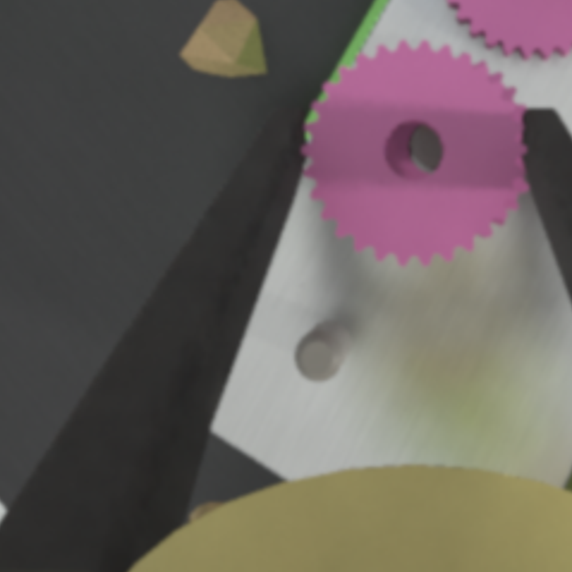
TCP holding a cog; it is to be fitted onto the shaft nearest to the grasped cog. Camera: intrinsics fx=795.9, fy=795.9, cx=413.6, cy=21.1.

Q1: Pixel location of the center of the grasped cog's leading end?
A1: [414, 151]

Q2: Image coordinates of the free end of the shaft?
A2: [433, 144]

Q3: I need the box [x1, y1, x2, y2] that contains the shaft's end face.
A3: [418, 129, 448, 159]

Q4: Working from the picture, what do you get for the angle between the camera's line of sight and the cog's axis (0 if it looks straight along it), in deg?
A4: 2.8

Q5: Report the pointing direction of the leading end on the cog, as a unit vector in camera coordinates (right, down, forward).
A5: [0.00, 0.21, 0.98]

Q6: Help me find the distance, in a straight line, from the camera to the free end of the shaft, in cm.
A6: 19.1 cm

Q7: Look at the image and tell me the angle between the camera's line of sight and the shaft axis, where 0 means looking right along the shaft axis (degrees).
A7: 3.6

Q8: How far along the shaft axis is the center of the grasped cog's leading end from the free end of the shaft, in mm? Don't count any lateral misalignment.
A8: Can't tell exactly from nearly end-on: roughly 0 to 8 mm. A look from the side would help.

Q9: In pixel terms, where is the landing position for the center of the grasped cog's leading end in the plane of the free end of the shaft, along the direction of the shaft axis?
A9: [414, 152]

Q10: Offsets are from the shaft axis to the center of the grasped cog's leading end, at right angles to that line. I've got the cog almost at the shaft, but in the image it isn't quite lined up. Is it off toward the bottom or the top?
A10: bottom

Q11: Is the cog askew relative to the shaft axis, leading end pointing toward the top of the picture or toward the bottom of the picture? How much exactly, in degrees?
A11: 0.0 degrees

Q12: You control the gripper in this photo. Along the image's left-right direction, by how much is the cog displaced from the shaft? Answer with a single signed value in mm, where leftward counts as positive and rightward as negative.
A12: +4.5 mm

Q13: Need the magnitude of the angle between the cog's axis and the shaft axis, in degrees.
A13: 3.0
